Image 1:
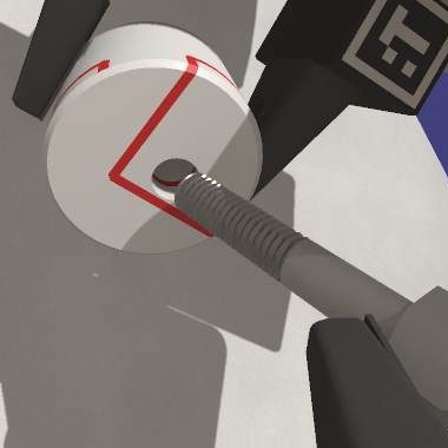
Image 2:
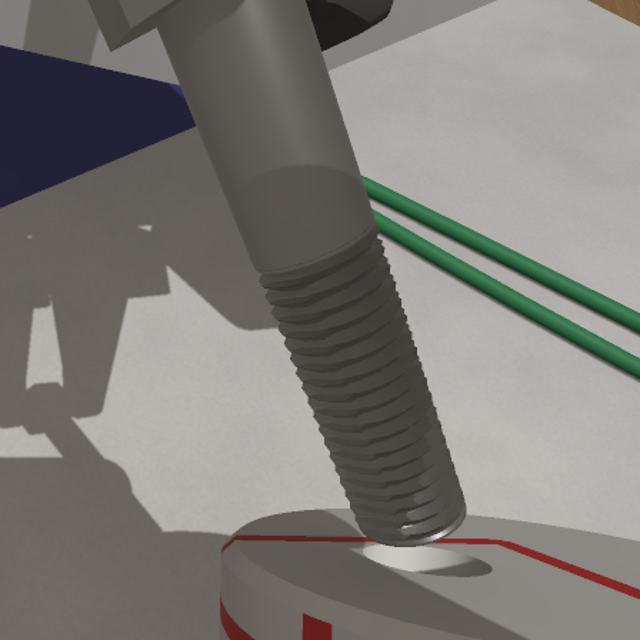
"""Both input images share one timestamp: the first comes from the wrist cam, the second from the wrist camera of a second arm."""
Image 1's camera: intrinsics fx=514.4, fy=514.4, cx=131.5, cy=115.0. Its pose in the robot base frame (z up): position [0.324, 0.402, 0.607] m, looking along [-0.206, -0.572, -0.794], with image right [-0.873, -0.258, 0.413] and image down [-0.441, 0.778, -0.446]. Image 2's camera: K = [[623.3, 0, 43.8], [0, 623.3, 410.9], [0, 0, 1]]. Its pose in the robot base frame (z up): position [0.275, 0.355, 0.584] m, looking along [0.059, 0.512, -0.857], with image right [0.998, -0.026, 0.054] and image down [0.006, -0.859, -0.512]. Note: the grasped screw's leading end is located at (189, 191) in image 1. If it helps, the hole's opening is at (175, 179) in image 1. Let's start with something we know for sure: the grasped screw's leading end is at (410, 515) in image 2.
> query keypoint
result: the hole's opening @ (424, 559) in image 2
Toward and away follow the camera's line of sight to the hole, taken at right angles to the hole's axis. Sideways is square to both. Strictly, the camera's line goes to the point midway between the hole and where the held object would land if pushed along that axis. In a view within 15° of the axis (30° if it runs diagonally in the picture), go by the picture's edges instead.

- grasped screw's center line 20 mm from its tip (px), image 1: (314, 274)
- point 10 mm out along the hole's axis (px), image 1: (183, 221)
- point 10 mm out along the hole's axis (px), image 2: (431, 395)
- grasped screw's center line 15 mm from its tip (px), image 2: (329, 294)
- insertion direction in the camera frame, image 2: [-0.01, 1.00, 0.06]
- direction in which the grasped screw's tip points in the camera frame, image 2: [0.47, 0.81, 0.34]
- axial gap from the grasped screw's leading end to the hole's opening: 2.9 mm
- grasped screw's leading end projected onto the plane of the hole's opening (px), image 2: (408, 562)
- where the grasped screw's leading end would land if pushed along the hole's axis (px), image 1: (187, 180)
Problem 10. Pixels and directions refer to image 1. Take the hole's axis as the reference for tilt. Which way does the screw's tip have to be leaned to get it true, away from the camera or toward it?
Away
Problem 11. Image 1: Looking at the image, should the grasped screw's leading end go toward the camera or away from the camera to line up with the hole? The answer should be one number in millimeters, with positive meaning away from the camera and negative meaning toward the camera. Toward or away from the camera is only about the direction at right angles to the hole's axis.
-0.5
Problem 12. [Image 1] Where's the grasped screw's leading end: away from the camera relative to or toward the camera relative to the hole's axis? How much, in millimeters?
0.5 mm away
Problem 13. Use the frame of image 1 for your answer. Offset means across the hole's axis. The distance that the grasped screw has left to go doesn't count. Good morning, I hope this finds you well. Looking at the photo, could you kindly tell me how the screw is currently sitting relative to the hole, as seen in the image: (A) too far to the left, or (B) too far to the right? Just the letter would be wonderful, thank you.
B
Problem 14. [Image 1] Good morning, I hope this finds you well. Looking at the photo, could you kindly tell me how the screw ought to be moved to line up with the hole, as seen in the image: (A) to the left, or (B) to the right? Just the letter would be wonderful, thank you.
A
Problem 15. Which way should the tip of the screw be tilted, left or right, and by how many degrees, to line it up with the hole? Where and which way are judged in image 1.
Right, 33.3 degrees
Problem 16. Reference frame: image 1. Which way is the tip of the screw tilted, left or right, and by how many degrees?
Left, 33.3 degrees
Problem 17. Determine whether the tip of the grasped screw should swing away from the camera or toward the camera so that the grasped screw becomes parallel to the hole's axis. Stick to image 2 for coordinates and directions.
toward
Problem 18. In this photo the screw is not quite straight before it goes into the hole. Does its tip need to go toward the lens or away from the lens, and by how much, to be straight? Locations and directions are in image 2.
Toward the lens, 31.2°
